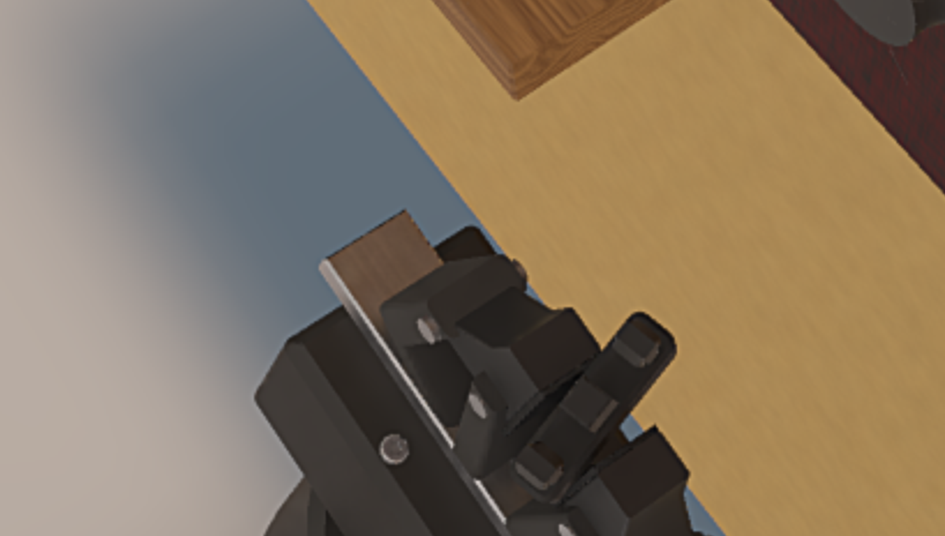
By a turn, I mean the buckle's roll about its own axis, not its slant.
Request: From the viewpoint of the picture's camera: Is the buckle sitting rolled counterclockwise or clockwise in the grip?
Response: counterclockwise

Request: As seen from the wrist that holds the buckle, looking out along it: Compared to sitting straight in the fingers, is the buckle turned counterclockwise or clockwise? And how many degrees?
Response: 16° clockwise

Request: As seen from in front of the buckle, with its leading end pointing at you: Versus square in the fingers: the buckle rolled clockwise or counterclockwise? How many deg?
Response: 16° counterclockwise
